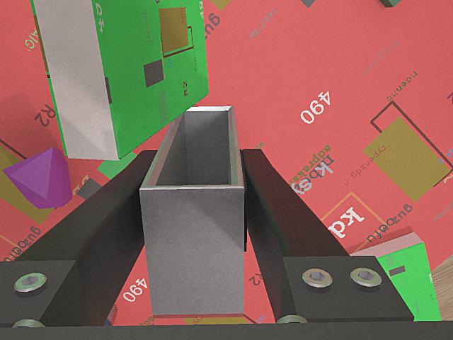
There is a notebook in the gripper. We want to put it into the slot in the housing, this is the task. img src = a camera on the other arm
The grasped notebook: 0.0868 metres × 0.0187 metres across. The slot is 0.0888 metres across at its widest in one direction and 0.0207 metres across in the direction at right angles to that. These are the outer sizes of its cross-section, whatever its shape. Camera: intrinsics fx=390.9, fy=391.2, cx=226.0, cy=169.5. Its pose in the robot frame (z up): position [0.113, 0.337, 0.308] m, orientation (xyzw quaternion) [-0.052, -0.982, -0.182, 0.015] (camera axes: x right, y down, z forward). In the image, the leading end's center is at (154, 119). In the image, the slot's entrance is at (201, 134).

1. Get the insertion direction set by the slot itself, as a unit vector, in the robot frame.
[0.08, 1.00, -0.02]
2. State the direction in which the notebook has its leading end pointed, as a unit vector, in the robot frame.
[0.04, 1.00, -0.03]
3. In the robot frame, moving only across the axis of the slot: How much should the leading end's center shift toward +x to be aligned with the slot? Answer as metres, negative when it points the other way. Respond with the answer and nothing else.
-0.0183
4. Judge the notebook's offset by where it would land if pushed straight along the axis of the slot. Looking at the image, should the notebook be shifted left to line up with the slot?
No
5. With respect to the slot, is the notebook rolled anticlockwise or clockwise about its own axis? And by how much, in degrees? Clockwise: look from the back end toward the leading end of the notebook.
Clockwise, 15°
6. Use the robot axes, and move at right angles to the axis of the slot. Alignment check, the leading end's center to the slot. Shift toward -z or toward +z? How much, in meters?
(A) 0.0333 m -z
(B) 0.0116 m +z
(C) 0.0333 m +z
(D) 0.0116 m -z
B
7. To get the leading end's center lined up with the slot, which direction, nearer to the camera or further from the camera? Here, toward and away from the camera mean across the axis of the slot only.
Nearer
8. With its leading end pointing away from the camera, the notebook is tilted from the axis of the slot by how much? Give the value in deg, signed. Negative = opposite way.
1
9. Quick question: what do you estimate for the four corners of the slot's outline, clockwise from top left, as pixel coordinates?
(184, 107), (227, 107), (231, 182), (153, 183)
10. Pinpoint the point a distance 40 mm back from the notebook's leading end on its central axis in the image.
(140, 8)
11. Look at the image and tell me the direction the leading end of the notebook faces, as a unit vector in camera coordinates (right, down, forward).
[0.05, 0.92, 0.39]
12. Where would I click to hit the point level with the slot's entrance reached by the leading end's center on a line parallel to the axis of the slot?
(154, 127)
